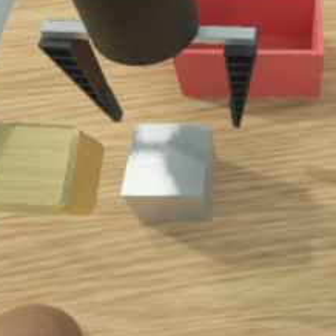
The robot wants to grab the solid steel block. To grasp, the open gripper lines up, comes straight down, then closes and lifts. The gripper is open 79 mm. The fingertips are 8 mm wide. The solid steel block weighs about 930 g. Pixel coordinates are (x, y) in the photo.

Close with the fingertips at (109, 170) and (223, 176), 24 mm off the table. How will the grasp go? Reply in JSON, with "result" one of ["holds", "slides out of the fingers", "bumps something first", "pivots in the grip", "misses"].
{"result": "holds"}
